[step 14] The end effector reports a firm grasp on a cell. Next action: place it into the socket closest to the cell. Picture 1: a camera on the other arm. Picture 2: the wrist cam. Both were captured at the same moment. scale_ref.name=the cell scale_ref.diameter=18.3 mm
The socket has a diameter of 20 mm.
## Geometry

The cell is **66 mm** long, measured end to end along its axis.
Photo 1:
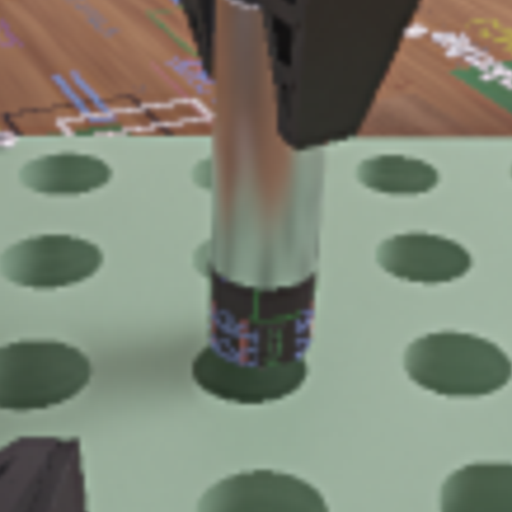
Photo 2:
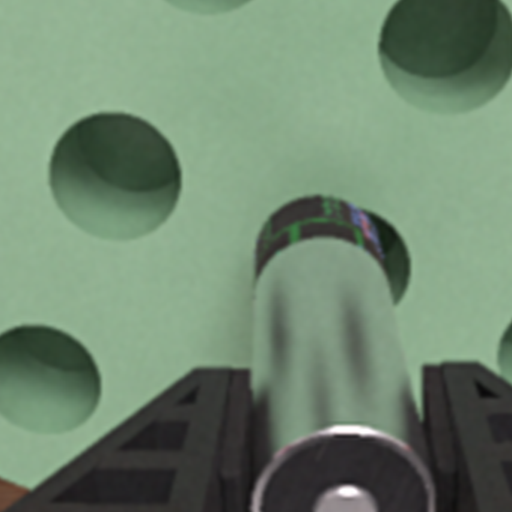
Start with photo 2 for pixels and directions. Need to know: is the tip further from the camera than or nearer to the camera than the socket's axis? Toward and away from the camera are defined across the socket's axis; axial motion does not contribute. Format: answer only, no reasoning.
Nearer
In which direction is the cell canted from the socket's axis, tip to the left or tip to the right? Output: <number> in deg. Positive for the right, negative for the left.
-3
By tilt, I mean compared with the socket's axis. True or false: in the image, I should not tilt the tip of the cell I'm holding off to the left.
True
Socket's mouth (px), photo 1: (250, 368)
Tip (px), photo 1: (260, 337)
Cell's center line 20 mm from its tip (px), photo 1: (265, 241)
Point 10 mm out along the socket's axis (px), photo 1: (251, 320)
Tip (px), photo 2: (317, 253)
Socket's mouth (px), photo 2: (344, 269)
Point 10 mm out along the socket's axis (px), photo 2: (345, 297)
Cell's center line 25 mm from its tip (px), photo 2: (325, 328)
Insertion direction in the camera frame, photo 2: [-0.04, -0.35, 0.94]
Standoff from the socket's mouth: 2.9 mm
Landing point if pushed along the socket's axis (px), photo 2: (317, 245)
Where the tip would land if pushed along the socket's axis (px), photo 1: (259, 350)
